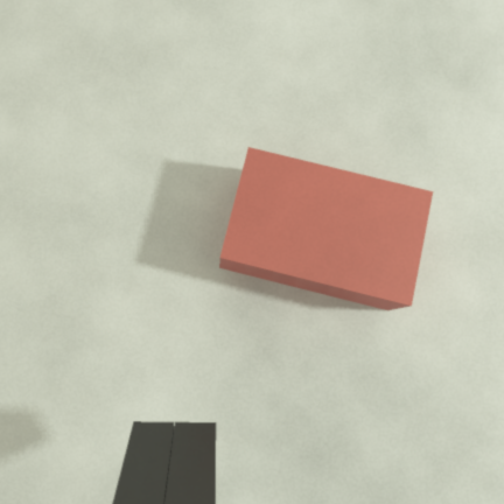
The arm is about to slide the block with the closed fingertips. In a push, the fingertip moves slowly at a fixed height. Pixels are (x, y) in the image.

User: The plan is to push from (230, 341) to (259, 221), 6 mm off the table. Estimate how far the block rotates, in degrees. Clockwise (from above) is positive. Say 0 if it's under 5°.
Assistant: 30
